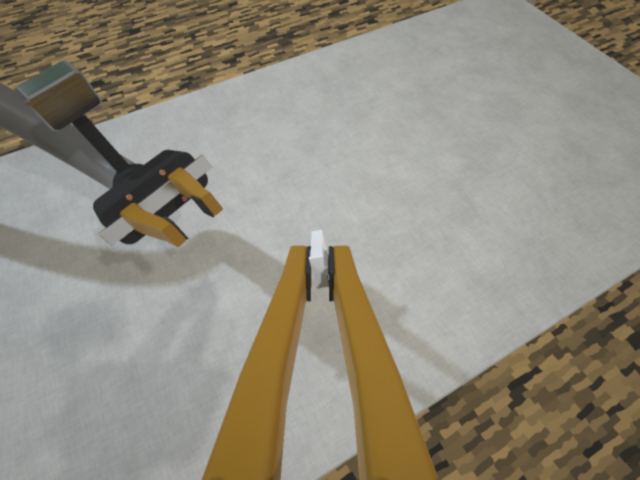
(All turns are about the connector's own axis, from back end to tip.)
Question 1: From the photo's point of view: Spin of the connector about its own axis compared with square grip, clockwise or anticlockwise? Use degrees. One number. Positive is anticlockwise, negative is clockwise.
12
